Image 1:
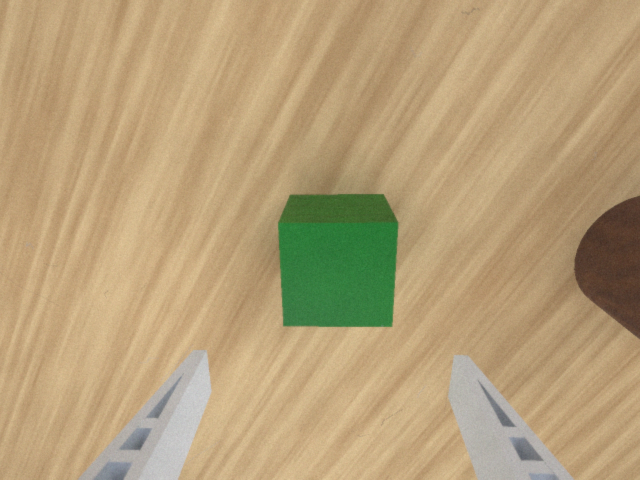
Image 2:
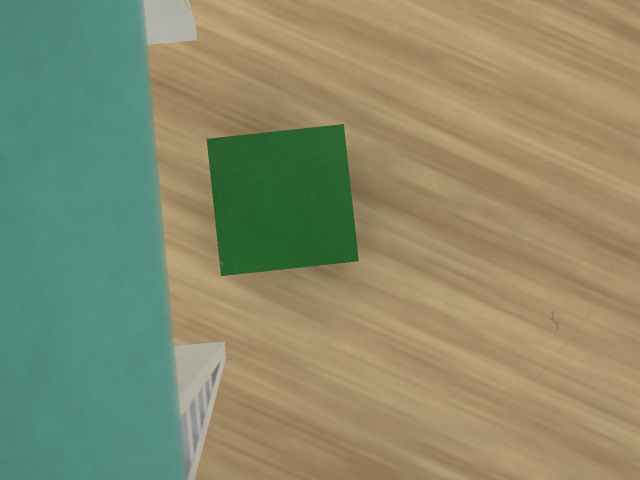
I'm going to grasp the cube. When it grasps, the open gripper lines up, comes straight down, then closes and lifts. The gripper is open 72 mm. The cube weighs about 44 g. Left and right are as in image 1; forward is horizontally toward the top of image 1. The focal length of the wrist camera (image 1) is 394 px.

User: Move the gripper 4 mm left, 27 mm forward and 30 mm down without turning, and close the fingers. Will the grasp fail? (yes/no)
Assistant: no

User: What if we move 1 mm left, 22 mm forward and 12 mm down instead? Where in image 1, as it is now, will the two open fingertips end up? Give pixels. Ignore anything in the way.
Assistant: (210, 288) and (444, 291)

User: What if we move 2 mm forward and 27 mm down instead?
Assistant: (230, 318) and (430, 322)

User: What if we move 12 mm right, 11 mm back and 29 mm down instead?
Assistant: (265, 345) and (457, 349)

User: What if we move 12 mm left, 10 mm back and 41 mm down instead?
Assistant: (210, 326) and (388, 329)

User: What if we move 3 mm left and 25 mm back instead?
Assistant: (207, 435) and (432, 441)
